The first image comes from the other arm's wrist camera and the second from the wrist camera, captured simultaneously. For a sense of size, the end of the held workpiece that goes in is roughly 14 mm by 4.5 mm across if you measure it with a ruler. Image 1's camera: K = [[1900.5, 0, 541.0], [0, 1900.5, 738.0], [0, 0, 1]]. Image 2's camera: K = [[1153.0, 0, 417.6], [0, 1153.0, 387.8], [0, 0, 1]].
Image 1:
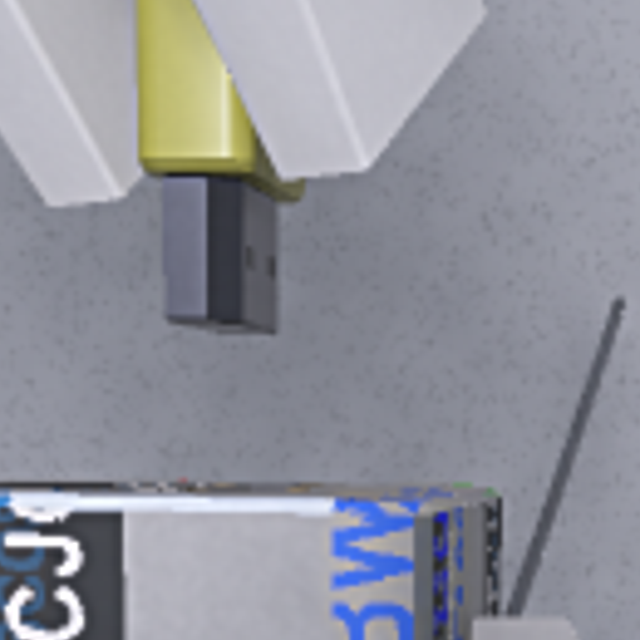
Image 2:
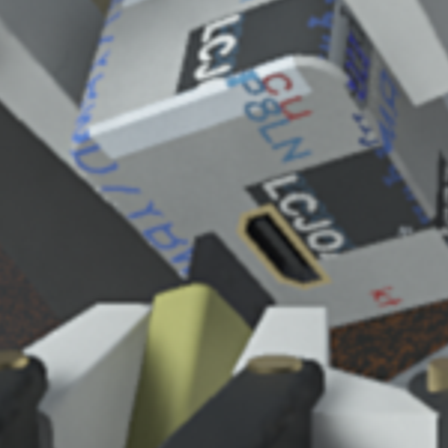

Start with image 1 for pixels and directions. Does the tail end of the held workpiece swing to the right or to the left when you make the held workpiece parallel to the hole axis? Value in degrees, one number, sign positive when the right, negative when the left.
0
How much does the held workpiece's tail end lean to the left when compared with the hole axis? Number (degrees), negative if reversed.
0
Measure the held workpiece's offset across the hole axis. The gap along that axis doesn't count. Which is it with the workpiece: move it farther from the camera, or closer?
Move it farther from the camera, 9 mm.
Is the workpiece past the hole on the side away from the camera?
No
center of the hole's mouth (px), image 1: [262, 487]
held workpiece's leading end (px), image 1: [227, 329]
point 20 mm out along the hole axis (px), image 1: [260, 198]
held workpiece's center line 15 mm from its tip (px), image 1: [225, 91]
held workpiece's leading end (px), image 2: [230, 269]
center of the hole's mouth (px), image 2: [280, 251]
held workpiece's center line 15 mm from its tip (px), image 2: [213, 372]
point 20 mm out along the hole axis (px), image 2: [262, 377]
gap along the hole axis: 11 mm
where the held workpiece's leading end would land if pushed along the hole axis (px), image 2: [241, 204]
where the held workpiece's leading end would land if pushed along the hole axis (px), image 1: [229, 490]
